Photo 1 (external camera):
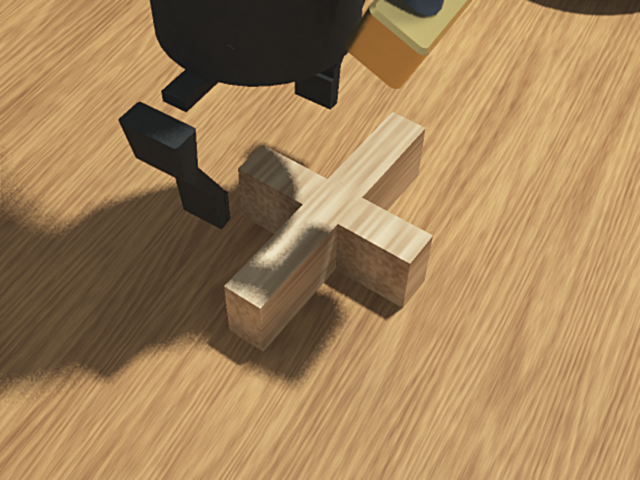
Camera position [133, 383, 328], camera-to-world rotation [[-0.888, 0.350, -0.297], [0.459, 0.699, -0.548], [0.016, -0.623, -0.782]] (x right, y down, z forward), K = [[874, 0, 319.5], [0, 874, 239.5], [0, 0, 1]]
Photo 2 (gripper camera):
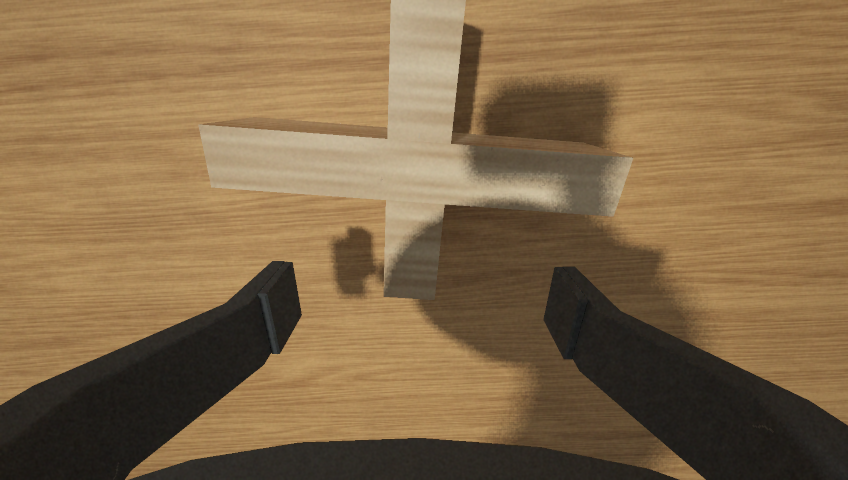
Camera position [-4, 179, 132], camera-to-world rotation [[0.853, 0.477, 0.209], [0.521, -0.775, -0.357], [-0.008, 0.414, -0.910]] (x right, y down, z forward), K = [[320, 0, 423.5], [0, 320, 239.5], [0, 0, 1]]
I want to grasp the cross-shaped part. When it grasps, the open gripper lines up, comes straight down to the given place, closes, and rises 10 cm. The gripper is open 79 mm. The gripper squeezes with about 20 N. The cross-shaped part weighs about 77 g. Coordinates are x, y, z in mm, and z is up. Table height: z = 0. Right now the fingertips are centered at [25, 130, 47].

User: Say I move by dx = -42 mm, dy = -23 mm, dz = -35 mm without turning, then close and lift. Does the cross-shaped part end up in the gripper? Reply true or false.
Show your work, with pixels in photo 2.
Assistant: Open fingertips: [213, 237] and [404, 241]
Their height above the table: 12 mm
Way in: a finger hits the cross-shaped part at [405, 241].
Answer: false
